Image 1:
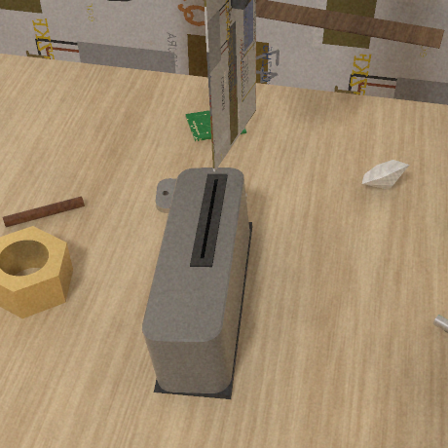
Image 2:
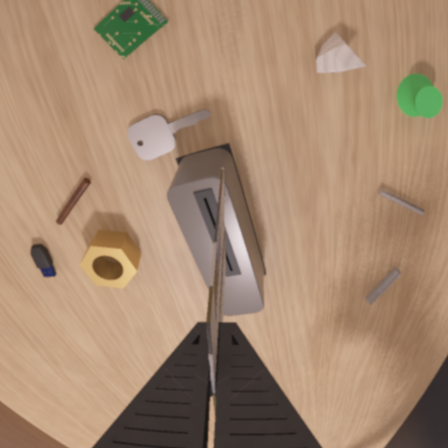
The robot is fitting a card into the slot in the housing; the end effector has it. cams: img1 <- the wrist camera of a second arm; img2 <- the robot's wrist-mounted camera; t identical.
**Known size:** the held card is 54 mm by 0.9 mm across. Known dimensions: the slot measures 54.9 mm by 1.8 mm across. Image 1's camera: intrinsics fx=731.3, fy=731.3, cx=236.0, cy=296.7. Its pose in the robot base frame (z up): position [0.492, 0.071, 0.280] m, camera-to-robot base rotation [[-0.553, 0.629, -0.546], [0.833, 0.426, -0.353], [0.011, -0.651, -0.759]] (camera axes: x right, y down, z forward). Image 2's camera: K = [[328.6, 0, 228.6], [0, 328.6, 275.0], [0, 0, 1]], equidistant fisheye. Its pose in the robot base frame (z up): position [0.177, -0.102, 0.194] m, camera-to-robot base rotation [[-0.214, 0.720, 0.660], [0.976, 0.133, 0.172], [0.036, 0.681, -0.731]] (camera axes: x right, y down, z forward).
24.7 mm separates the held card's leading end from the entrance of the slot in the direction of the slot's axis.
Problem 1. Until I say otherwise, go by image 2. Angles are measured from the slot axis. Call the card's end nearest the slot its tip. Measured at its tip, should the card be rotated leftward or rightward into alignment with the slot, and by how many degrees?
Rightward, 2°
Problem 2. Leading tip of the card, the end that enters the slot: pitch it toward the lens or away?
Toward the lens
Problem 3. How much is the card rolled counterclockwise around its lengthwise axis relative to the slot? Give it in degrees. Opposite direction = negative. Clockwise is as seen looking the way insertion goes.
-15
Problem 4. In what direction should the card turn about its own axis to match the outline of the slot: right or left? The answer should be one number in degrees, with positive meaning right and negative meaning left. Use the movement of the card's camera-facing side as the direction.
-15
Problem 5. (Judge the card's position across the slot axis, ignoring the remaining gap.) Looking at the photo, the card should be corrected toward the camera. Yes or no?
No
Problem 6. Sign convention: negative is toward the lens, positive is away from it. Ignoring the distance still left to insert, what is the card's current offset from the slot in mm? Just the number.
-29
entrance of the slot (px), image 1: (209, 216)
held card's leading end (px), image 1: (235, 139)
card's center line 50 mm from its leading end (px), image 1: (233, 37)
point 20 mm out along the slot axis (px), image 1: (204, 184)
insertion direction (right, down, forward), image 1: [0.09, 0.66, 0.75]
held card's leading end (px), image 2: (223, 222)
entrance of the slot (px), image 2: (219, 237)
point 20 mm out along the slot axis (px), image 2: (216, 260)
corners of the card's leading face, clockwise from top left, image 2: (221, 170), (223, 170), (225, 265), (223, 265)
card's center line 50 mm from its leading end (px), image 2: (219, 297)
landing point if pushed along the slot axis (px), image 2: (227, 195)
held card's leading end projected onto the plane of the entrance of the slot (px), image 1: (240, 180)
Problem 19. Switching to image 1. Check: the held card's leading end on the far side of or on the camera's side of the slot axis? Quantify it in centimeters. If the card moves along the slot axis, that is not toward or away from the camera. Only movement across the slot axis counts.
far side, 2.3 cm
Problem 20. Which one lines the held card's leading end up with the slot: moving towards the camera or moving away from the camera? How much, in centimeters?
towards, 2.3 cm
